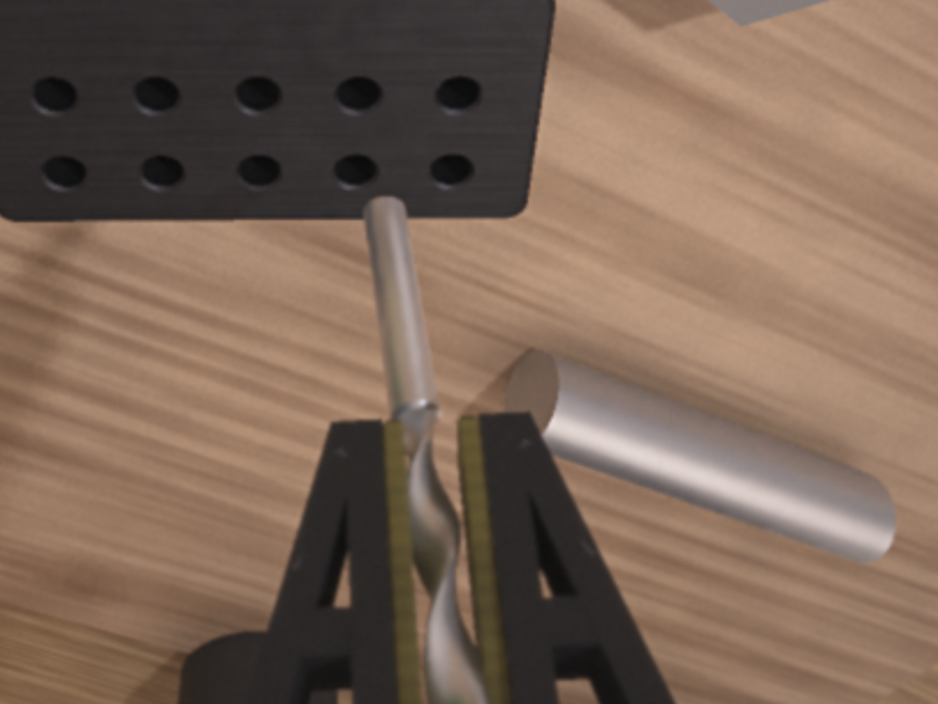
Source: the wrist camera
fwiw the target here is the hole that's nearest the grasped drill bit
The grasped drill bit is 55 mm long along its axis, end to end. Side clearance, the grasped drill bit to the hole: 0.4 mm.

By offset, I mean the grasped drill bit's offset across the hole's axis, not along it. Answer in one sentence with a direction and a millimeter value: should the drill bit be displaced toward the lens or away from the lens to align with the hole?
It should be displaced 2.4 mm away from the lens.

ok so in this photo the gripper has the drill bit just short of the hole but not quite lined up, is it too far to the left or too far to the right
too far to the right

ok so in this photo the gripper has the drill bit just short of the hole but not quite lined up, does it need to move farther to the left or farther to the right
farther to the left

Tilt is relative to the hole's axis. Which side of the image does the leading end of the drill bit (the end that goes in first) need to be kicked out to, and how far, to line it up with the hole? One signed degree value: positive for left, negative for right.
-2°

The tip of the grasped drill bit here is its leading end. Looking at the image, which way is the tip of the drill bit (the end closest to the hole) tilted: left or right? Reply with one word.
left

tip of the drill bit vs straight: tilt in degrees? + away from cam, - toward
-2°

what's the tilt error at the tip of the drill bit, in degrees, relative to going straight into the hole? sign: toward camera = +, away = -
+2°
